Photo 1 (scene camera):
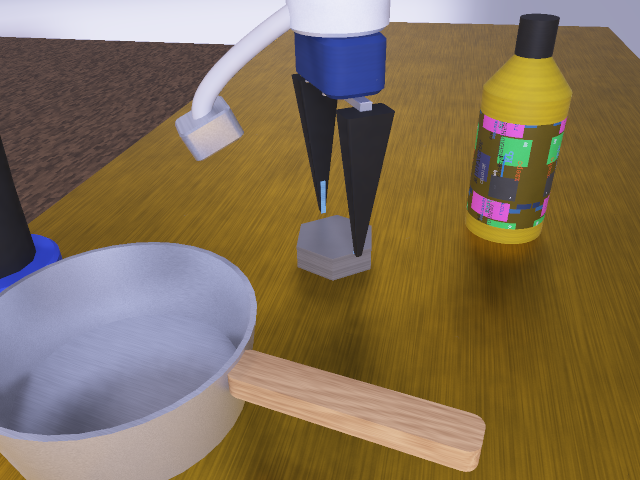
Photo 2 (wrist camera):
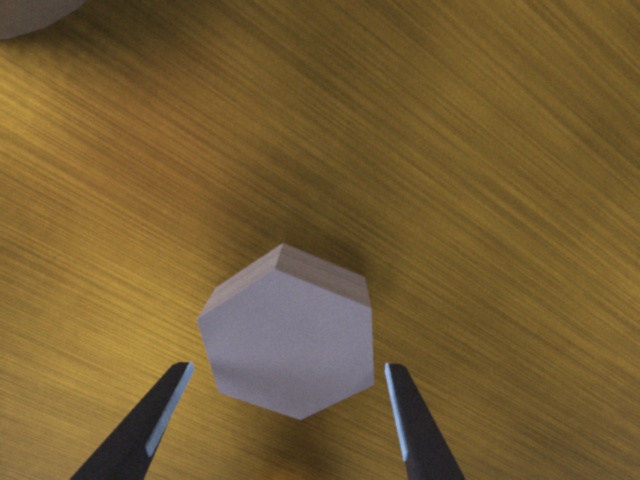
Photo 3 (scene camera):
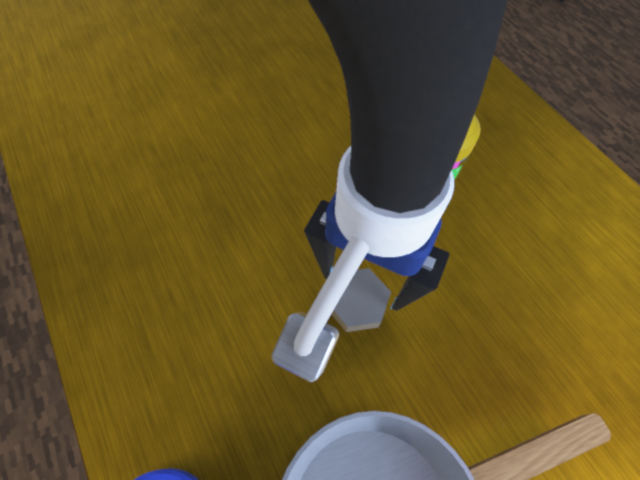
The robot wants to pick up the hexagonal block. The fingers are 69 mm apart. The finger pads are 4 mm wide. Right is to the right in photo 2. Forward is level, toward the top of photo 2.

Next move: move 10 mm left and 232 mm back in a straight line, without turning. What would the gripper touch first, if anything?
The bottle
